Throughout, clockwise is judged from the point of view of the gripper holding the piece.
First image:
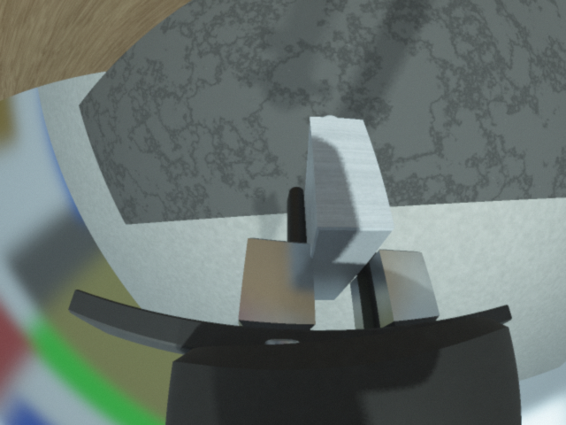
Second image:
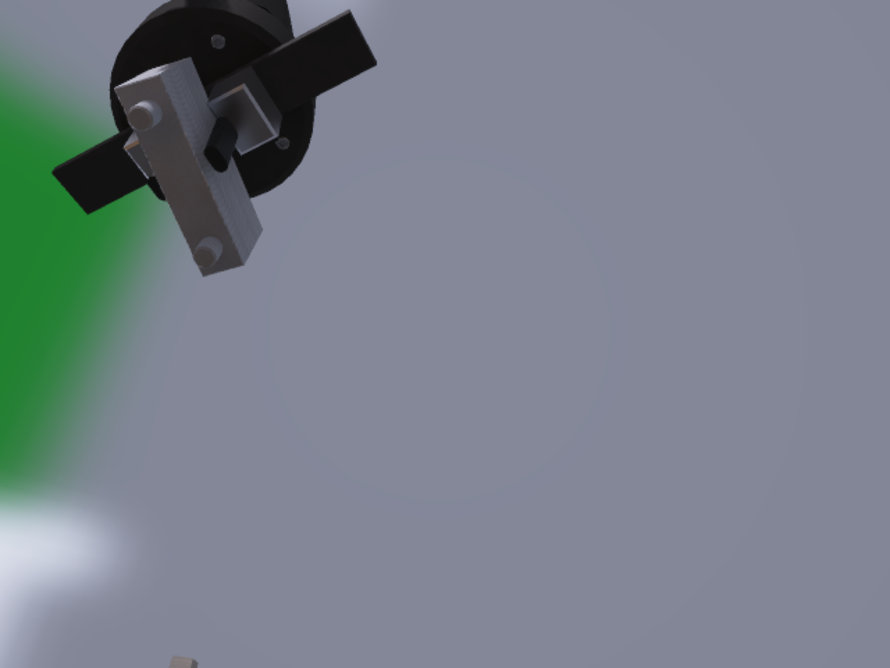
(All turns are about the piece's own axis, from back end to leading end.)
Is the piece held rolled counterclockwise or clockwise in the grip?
counterclockwise
